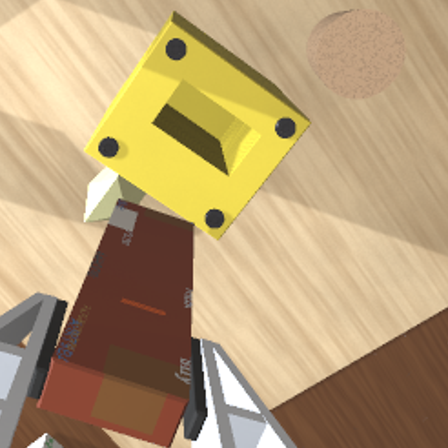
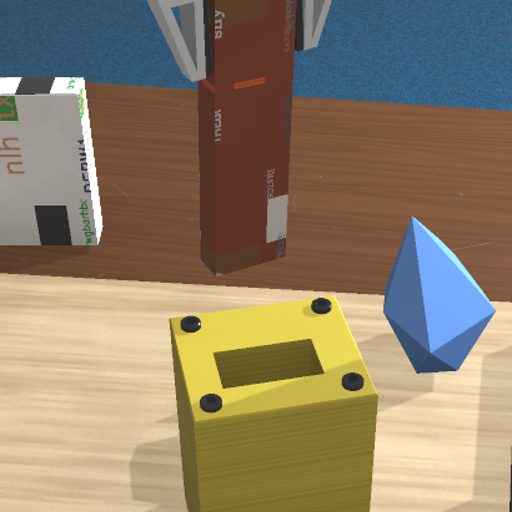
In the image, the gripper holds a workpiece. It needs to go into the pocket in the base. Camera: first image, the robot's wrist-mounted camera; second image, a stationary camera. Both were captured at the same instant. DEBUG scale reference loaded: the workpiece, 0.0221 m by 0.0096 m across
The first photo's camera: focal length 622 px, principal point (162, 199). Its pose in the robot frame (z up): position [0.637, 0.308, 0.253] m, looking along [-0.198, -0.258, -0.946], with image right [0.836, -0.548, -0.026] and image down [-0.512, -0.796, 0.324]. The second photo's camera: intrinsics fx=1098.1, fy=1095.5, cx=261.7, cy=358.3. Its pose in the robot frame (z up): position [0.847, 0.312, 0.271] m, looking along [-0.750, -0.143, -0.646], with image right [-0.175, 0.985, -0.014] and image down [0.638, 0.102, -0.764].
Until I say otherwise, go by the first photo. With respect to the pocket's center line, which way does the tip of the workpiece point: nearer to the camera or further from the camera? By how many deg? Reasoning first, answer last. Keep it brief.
If it were straight, the workpiece would be seen about 22° from end-on
It's seen about 21° from end-on
Its rear end leans 22 - 21 = 1° nearer to the camera, so its tip points further from the camera
So: 1° further

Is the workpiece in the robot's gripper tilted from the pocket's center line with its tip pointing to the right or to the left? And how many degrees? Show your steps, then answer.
Tip at (151, 225)
50 mm back along its center line: (132, 310)
If it were straight, that would be at (140, 315)
The difference has a component of 8.0 px to the left
At about 4.93 px/mm, that's 8.0 / 4.93 = 1.6 mm
Its rear end leans asin(1.6 / 50) = 2° that way, so its tip points to the right
So: 2° right

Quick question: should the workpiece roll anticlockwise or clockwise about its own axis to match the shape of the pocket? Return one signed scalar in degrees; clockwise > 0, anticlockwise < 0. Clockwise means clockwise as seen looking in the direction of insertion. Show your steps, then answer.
Across its tip, its midline runs from (115, 213) to (187, 237)
Matched to the pocket, that would run from (119, 204) to (182, 246)
So it's rolled about 17° anticlockwise
So: 17

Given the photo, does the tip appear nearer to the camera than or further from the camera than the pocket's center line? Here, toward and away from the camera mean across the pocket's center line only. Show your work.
The first photo: tip at (151, 225), pocket at (206, 129)
The second photo: tip at (242, 259), pocket at (268, 363)
Let g be the gap along the axis, d the offset away from the first photo's camera, and s the offset to the right in the first photo
s ≈ -15.7 mm
In the first photo it looks 23.2 mm out along the axis: 0.22 g + 0.96 d + 0.19 s = 23.2
In the second photo it looks 29.7 mm out along the axis: 0.76 g + 0.44 d - 0.47 s = 29.7
Solving: g = 15.7 mm, d = 23.7 mm
So: further
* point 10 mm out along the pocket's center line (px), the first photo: (208, 137)
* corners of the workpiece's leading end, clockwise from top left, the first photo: (119, 199), (192, 223), (182, 250), (110, 227)
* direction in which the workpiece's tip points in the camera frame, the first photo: [0.06, -0.30, 0.95]
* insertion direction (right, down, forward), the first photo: [0.03, -0.32, 0.95]
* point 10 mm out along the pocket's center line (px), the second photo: (267, 334)
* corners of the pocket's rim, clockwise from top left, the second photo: (212, 352), (311, 338), (324, 373), (222, 388)
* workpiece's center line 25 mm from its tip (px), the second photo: (244, 182)
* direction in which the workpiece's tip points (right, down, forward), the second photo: [-0.02, 0.77, 0.64]
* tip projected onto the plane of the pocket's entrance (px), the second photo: (244, 302)
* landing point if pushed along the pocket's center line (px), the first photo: (153, 207)
